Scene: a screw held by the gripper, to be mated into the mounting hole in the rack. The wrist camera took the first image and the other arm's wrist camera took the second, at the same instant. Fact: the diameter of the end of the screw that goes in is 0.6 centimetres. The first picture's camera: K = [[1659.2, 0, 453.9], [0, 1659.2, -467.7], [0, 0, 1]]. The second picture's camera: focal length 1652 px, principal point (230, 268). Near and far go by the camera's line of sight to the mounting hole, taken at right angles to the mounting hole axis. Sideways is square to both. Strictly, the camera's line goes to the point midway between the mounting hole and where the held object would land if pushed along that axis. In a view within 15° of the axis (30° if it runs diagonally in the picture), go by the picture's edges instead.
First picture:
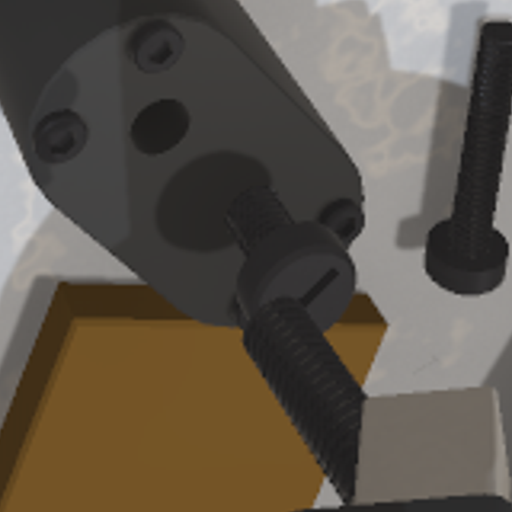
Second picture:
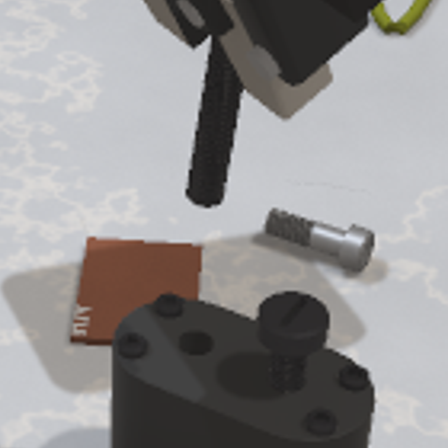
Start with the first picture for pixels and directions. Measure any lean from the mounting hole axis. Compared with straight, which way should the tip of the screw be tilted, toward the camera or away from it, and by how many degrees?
Away from the camera, 3.6°
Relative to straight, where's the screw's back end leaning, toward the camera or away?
It's leaning away from the camera.
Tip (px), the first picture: (272, 324)
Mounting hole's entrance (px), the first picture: (160, 126)
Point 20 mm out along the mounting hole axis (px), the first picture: (231, 253)
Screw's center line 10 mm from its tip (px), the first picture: (328, 407)
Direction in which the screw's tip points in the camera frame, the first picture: [-0.54, -0.29, 0.79]
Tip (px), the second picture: (204, 197)
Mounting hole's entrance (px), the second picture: (195, 343)
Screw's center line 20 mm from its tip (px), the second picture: (223, 86)
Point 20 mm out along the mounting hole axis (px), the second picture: (201, 246)
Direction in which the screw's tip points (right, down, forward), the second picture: [-0.15, 0.78, 0.61]
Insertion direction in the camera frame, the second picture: [-0.06, 0.79, 0.62]
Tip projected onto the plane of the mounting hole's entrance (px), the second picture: (195, 343)
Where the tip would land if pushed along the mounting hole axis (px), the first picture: (160, 127)
